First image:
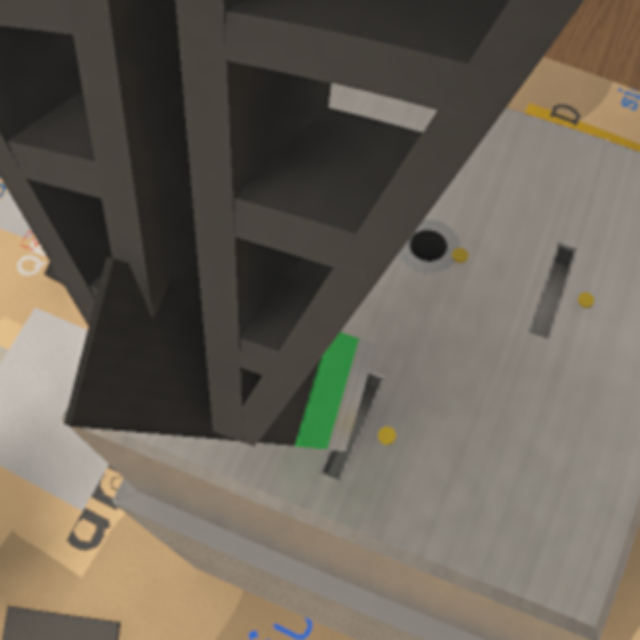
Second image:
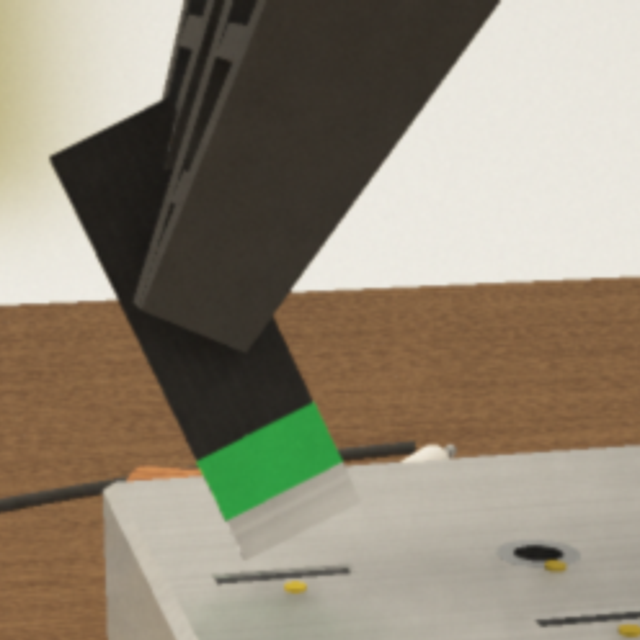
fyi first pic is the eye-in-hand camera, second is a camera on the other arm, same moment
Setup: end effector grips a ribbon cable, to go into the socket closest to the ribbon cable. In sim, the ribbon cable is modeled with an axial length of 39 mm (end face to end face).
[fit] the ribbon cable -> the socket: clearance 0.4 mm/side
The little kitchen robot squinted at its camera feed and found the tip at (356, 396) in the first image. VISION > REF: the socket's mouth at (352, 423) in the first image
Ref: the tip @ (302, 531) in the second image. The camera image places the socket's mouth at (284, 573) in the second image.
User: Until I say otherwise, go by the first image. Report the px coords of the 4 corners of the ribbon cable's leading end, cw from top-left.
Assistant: (366, 341), (376, 344), (345, 451), (336, 447)
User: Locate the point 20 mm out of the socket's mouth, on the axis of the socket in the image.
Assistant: (342, 345)
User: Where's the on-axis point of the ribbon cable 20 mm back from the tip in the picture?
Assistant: (250, 374)
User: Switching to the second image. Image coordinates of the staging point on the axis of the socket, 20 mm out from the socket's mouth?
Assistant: (288, 358)
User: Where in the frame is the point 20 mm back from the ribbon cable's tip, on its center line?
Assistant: (206, 330)
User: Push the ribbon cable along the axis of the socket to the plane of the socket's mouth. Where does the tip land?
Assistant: (301, 572)
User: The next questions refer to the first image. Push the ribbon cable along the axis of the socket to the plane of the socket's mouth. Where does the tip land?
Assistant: (357, 409)
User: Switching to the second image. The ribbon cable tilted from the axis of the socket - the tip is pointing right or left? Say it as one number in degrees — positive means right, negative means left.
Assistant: 27
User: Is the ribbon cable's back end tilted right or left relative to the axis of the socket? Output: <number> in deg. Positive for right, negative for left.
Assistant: -27
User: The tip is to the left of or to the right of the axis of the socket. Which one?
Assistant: Right
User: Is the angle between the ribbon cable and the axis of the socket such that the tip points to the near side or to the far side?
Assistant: Near side
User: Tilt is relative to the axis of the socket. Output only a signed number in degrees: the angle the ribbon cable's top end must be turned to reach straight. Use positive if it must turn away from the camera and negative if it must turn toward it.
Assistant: -12
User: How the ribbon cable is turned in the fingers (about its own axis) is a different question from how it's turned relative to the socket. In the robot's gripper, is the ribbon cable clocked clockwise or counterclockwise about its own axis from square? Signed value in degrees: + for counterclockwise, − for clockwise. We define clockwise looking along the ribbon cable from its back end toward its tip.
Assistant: 4
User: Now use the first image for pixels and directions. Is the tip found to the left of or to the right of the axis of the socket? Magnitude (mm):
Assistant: 0.7 mm right
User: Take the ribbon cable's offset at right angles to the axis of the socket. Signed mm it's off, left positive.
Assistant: -0.7 mm
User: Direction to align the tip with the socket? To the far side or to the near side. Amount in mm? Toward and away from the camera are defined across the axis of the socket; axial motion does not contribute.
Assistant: 1.5 mm to the near side
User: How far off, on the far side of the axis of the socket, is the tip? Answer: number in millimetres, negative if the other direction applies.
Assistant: 1.5
